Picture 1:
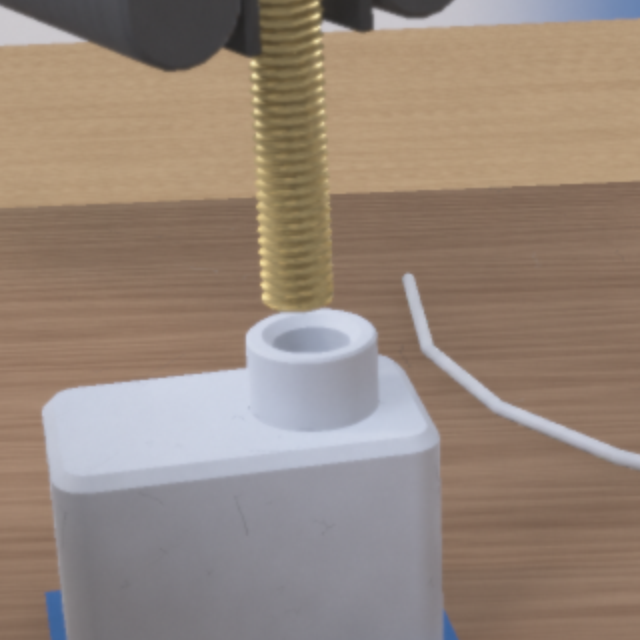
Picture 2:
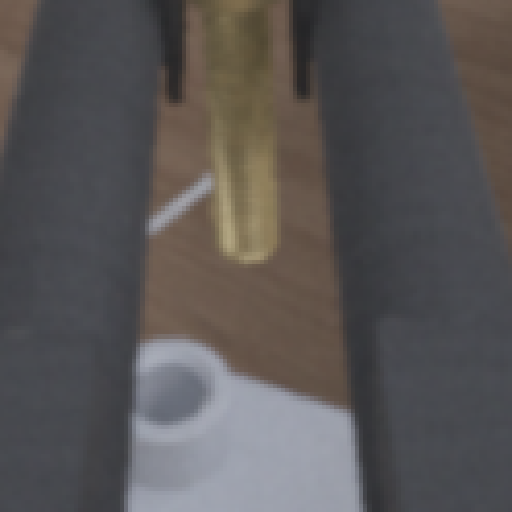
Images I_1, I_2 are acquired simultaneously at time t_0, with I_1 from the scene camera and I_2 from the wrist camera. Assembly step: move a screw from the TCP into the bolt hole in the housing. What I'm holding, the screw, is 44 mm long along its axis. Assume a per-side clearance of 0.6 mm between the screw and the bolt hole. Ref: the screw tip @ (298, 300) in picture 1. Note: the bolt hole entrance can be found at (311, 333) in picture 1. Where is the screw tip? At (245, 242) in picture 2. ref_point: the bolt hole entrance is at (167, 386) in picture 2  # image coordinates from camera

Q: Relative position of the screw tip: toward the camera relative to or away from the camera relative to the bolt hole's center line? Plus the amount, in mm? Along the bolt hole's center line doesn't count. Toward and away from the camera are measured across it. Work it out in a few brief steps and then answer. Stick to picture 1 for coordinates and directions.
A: Picture 1: tip at (298, 300), bolt hole at (311, 333)
Picture 2: tip at (245, 242), bolt hole at (167, 386)
Let g be the gap along the axis, d the offset away from picture 1's camera, and s the offset to the right in picture 1
s ≈ -1.3 mm
In picture 1 it looks 3.6 mm out along the axis: 0.92 g + 0.4 d = 3.6
In picture 2 it looks 16.0 mm out along the axis: 0.66 g - 0.58 d + 0.48 s = 16.0
Solving: g = 11.0 mm, d = -16.2 mm
Answer: toward, 16.2 mm
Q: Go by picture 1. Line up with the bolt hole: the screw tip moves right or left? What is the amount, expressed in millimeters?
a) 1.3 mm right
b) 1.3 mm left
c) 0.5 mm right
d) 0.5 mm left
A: a
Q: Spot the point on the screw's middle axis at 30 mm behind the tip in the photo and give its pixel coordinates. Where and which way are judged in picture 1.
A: (285, 29)
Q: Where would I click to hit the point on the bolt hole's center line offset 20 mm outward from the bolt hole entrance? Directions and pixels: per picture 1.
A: (303, 172)
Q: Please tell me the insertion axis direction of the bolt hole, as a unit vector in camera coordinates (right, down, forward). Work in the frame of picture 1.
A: [0.02, 0.91, 0.40]
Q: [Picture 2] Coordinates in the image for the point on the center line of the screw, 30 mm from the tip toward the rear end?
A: (238, 44)
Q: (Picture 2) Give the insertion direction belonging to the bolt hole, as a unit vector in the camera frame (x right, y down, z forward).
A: [0.04, 0.87, 0.49]
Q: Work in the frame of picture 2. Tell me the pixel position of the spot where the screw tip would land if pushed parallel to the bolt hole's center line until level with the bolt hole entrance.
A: (248, 305)
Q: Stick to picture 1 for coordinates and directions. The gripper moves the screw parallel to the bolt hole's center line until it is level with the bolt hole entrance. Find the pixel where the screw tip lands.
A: (302, 392)
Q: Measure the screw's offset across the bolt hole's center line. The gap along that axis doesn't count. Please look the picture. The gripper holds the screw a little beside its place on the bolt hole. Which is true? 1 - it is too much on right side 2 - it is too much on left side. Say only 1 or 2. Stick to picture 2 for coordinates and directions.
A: 1
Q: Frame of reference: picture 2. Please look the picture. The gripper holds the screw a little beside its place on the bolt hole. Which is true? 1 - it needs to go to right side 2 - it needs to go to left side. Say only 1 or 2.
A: 2
